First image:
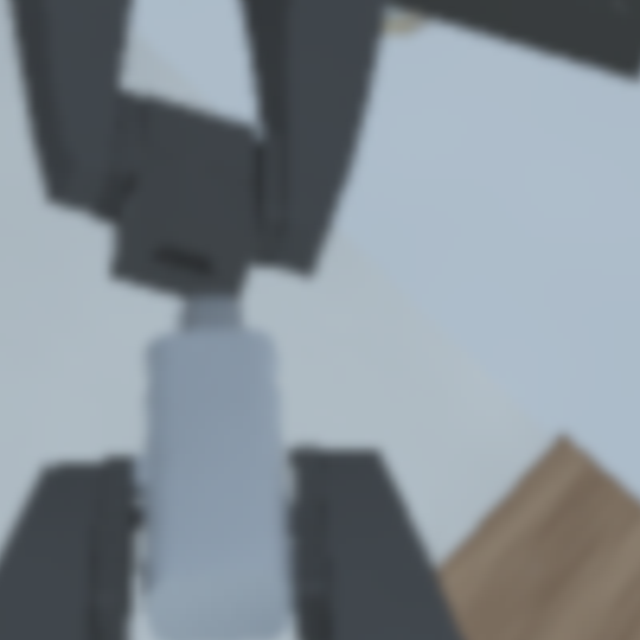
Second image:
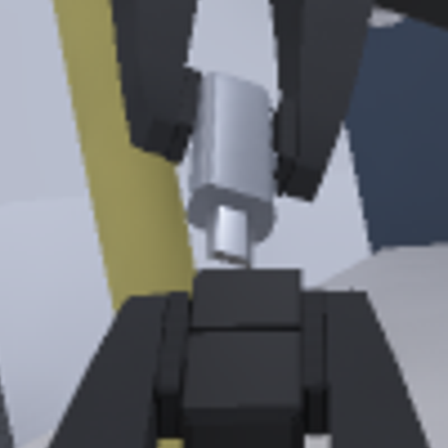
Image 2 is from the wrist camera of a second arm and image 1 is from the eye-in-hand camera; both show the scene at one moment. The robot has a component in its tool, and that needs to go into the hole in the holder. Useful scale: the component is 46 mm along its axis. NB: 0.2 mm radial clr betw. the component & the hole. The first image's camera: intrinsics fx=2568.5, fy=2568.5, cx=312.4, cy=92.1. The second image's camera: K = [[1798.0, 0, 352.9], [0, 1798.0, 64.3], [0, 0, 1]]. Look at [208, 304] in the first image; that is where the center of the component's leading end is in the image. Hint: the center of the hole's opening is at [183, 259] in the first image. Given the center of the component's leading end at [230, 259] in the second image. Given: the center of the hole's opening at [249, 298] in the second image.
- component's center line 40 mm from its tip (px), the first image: [217, 562]
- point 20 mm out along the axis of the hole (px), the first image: [178, 367]
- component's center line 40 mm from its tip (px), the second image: [232, 113]
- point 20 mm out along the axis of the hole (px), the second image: [252, 214]
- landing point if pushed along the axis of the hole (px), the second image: [228, 295]
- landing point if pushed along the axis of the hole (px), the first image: [210, 262]

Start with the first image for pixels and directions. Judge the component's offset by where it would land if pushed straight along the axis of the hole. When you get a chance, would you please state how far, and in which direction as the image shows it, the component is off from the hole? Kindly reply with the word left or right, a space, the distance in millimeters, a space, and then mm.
right 2 mm

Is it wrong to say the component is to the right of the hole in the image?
No

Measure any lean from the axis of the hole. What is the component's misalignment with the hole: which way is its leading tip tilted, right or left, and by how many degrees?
Left, 1.6 degrees

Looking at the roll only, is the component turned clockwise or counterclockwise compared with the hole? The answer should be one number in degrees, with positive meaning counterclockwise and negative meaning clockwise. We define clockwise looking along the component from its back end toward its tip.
20.4

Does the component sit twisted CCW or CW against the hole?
It sits twisted 20.4° CCW.

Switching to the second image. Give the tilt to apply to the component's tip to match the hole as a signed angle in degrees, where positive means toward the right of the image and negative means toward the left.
-1.6°

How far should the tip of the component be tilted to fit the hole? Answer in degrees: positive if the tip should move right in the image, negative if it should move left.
-1.6°
